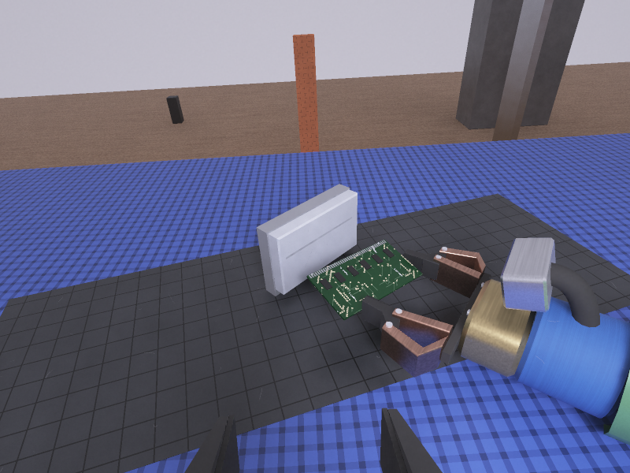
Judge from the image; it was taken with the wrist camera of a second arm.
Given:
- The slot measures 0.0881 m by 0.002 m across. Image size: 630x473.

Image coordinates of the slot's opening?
[321, 236]

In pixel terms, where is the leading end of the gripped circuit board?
[348, 256]

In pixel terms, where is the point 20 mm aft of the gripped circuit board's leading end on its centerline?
[363, 272]

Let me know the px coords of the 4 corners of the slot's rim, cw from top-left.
[287, 256], [350, 217], [350, 219], [287, 258]

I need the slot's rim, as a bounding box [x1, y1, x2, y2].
[287, 217, 350, 258]

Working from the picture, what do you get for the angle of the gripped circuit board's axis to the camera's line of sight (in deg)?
64

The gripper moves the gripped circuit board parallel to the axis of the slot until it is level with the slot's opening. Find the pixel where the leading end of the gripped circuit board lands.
[315, 240]

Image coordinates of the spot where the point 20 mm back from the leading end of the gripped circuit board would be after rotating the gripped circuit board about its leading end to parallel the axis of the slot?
[366, 266]

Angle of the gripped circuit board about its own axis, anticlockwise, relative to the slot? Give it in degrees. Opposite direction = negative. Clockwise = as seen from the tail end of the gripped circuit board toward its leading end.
-2

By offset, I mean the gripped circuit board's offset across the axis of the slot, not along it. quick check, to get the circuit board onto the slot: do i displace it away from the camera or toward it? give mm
away from the camera, 5.2 mm

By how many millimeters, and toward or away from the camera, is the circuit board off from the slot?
5.2 mm toward the camera.

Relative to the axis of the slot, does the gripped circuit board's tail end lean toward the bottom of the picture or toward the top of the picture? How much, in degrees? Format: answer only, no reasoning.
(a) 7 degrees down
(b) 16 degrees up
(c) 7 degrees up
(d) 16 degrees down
d

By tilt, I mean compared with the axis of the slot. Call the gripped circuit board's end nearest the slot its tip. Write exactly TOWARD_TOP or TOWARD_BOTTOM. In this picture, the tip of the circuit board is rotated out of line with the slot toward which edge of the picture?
TOWARD_TOP

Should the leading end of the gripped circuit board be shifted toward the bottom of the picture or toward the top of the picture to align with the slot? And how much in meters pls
0.0052 m up

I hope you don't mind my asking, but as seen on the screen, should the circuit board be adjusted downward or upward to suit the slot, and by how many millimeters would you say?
Upward, 5.2 mm
